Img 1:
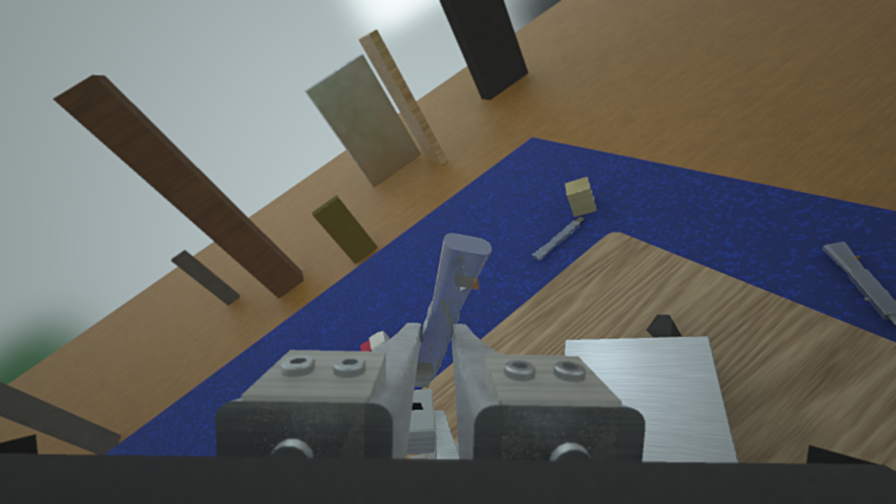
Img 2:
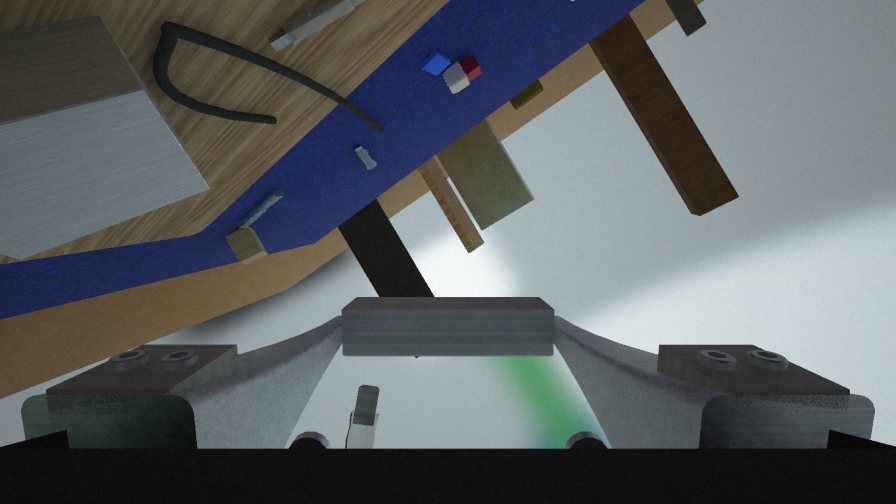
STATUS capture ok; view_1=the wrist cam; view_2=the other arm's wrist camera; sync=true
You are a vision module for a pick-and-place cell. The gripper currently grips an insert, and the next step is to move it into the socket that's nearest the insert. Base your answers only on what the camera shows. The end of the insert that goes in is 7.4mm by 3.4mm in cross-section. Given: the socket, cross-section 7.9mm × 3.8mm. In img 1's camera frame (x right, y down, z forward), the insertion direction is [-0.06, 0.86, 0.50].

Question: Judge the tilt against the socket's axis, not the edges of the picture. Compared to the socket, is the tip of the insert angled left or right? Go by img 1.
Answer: Left.
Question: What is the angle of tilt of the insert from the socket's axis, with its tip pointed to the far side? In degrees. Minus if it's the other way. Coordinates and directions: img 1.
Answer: 11
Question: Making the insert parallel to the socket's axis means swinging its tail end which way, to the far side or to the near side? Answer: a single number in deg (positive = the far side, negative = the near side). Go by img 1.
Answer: 11
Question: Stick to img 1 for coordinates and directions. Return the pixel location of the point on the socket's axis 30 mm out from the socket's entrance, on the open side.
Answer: (415, 356)
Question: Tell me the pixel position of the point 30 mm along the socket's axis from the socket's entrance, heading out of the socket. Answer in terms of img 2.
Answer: (376, 424)
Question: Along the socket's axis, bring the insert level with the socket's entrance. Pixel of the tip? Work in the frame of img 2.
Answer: (369, 345)
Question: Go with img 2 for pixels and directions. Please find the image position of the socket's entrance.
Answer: (374, 345)
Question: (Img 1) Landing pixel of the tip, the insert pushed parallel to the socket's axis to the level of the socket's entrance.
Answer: (418, 407)
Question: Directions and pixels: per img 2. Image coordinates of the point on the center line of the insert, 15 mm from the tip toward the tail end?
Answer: (362, 429)
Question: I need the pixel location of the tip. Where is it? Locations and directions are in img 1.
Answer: (419, 383)
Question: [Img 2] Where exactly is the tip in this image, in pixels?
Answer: (369, 386)
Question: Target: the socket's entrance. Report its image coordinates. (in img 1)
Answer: (414, 406)
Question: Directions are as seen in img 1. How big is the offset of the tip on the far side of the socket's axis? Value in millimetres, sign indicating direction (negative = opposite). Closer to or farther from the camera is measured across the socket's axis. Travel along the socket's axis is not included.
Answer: -0.5
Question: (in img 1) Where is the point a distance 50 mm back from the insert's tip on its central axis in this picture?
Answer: (447, 303)
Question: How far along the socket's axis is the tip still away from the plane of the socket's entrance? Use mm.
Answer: 15.2 mm
